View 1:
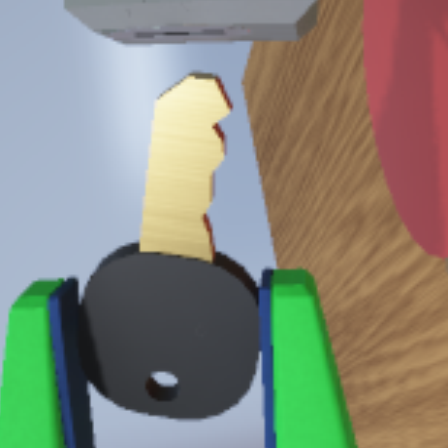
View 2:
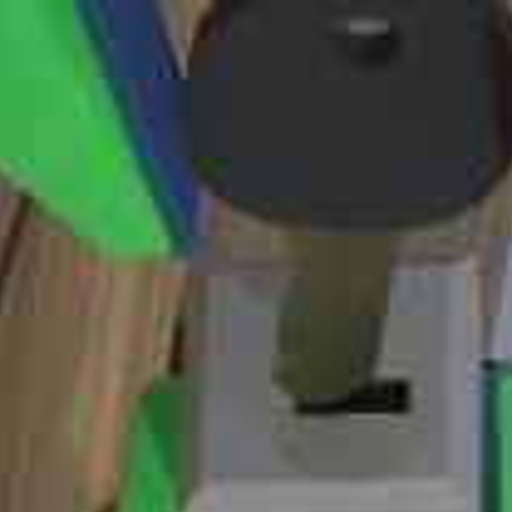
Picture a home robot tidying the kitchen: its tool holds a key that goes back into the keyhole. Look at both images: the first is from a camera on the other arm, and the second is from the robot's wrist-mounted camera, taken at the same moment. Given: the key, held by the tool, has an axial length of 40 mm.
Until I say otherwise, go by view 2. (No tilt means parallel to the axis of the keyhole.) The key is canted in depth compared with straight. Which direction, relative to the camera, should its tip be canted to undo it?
Away from the camera
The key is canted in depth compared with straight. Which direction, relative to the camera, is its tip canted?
Toward the camera
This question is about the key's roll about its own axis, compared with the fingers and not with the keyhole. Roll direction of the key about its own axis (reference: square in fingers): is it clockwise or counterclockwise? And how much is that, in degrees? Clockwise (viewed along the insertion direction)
Counterclockwise, 2 deg
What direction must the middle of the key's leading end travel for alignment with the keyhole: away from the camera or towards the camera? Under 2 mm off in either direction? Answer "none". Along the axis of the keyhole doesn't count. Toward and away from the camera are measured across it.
none
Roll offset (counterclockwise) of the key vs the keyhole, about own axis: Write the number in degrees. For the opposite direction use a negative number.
0
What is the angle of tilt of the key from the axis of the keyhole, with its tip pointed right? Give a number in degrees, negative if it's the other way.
-15
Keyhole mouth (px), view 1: (179, 33)
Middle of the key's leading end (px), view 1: (203, 76)
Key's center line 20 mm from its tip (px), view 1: (179, 253)
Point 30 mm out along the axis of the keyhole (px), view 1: (185, 323)
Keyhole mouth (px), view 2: (352, 397)
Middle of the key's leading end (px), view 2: (312, 390)
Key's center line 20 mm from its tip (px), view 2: (338, 208)
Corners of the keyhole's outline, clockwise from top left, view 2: (294, 381), (410, 378), (410, 413), (293, 416)
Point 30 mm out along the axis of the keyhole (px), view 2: (309, 228)
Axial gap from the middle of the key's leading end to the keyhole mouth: 4.6 mm
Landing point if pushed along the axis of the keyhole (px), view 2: (319, 411)
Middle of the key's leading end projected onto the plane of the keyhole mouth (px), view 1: (203, 31)
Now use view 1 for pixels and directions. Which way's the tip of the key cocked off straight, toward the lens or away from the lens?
Toward
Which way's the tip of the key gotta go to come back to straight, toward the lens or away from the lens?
Away
